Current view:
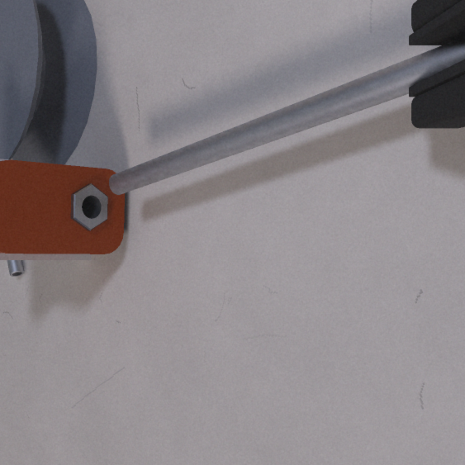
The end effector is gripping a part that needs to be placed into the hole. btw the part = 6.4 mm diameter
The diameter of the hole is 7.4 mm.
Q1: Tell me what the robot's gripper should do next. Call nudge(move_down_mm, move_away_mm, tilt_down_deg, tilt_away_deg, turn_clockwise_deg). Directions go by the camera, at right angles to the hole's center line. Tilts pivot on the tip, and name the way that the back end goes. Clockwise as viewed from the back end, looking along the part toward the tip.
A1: nudge(6.5, -0.1, 10, -4, 0)
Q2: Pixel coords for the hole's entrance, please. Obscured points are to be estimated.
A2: [91, 207]
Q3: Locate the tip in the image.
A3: [117, 184]
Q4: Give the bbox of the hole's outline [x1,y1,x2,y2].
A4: [81, 195, 101, 218]
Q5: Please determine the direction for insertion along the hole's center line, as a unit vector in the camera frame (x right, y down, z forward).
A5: [-0.56, -0.02, 0.83]
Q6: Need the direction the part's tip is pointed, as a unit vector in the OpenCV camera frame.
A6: [-0.59, 0.16, 0.79]
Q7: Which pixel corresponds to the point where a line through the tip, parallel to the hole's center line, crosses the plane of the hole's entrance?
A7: [90, 186]
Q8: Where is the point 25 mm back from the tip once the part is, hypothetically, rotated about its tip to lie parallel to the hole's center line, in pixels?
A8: [171, 179]
